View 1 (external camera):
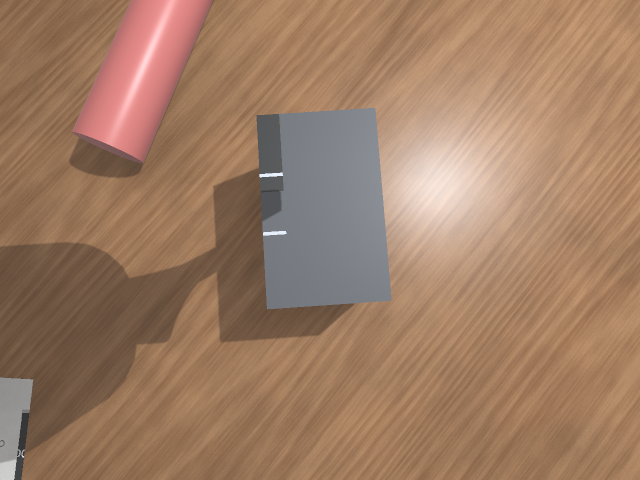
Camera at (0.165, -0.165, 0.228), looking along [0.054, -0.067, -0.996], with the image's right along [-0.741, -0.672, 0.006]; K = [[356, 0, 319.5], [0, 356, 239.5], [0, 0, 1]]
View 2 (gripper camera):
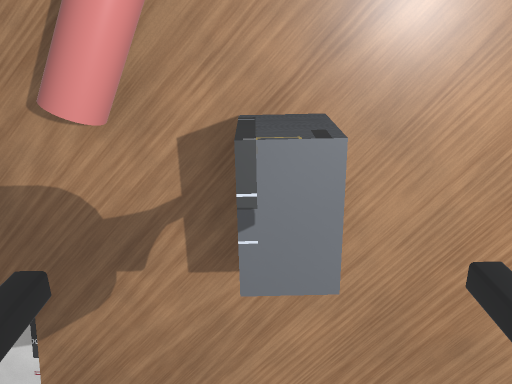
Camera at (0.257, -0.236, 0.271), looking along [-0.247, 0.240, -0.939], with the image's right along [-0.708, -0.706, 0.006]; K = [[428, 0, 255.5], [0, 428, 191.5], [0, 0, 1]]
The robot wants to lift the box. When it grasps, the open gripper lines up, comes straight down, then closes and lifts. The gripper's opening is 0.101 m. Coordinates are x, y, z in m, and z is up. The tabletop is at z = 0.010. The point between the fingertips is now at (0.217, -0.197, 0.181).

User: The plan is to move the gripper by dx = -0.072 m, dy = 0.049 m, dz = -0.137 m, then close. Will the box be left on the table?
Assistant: Yes

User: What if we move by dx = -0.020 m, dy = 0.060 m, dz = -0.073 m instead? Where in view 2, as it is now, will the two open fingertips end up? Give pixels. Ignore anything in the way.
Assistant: (81, 303) and (306, 299)

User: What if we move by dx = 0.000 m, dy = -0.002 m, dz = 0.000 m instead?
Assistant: (56, 279) and (473, 271)

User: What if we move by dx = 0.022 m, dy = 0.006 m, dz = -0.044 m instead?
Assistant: (41, 181) and (348, 174)

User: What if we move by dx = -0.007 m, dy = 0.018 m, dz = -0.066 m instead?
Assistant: (111, 231) and (362, 226)

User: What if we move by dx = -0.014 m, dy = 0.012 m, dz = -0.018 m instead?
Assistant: (93, 303) and (432, 296)
